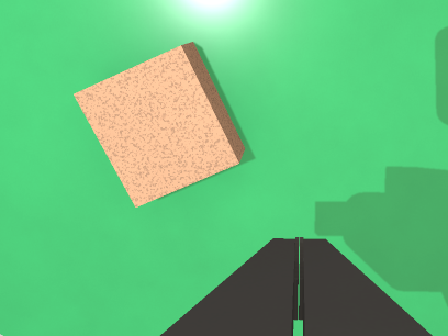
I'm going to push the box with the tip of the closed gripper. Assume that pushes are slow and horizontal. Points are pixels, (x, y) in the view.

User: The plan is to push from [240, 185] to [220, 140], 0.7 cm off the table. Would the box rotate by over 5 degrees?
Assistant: Yes.
